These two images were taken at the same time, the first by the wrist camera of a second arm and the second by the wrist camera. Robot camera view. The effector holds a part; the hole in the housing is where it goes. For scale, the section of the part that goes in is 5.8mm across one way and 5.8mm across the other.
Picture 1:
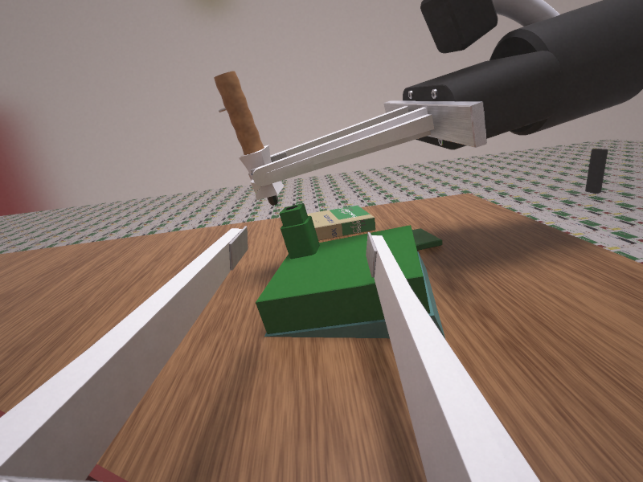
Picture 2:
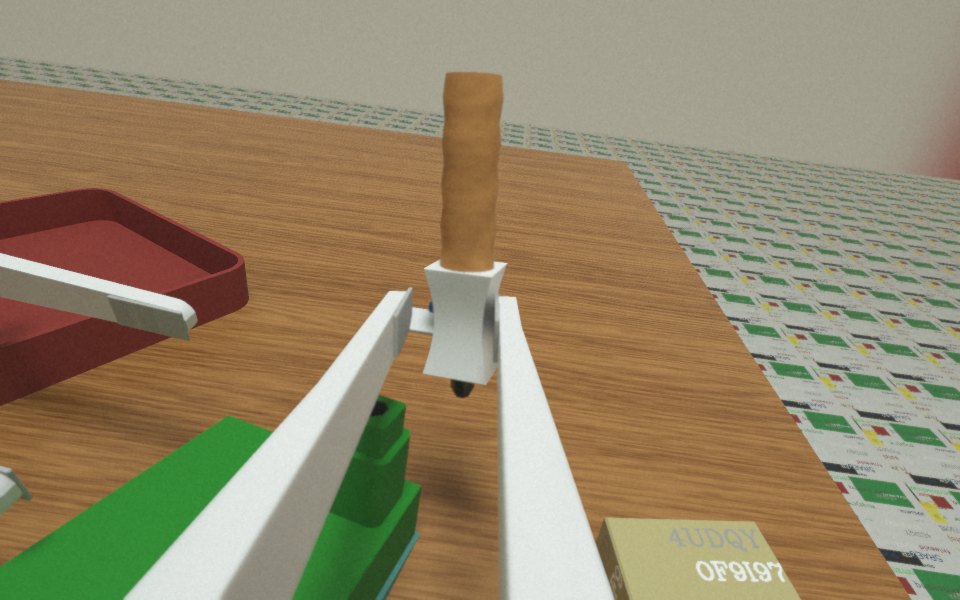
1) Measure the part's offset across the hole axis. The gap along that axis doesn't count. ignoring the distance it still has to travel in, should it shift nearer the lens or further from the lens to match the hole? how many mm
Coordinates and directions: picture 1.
nearer the lens, 22 mm
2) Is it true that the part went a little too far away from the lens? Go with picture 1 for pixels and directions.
Yes
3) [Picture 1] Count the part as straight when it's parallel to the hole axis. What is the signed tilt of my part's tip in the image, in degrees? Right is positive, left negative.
3.2°
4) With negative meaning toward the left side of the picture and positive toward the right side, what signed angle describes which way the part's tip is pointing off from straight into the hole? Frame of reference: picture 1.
+3.2°
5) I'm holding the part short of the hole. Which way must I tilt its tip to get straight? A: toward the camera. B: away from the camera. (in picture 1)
A
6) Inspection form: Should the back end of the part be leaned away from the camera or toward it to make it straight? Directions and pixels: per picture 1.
The back end should be leaned 6.4° away from the camera.
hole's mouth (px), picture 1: (291, 207)
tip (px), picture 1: (274, 204)
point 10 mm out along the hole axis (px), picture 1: (286, 191)
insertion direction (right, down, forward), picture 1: [0.26, 0.92, 0.30]
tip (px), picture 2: (462, 394)
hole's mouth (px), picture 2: (373, 407)
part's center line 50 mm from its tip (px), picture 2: (469, 203)
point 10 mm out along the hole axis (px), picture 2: (376, 371)
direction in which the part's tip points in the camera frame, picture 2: [-0.04, 0.95, 0.31]
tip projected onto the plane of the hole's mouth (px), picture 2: (461, 397)
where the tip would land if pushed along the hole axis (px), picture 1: (275, 205)
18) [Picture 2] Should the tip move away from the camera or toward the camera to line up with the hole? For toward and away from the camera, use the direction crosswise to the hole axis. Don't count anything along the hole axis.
toward
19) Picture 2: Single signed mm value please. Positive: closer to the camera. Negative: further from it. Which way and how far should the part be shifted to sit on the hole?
9
